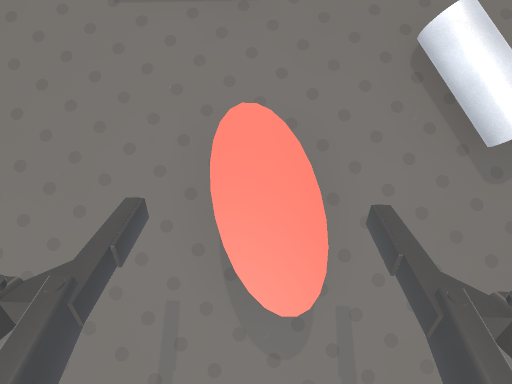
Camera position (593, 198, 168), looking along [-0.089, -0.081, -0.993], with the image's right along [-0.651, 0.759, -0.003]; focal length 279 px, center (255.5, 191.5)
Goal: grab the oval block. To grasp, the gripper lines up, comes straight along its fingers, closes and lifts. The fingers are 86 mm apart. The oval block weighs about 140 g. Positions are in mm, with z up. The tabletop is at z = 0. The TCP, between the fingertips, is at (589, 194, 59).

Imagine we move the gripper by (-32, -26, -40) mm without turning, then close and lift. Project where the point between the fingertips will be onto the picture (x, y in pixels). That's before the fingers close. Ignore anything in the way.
(258, 139)

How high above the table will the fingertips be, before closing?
19 mm

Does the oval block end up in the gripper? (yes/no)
yes

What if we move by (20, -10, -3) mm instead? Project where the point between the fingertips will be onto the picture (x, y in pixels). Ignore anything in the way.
(206, 233)
